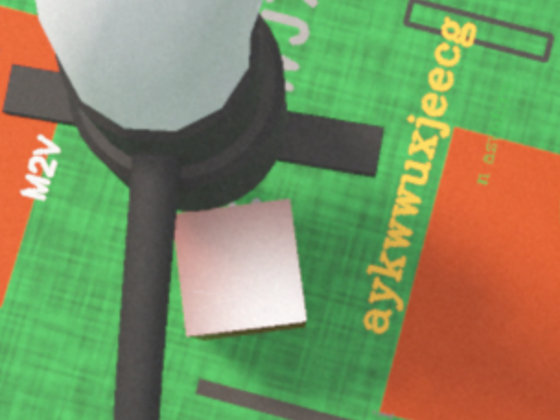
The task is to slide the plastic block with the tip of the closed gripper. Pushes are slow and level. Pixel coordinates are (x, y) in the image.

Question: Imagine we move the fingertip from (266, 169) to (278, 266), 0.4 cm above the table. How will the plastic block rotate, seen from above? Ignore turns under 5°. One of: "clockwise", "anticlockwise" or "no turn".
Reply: clockwise
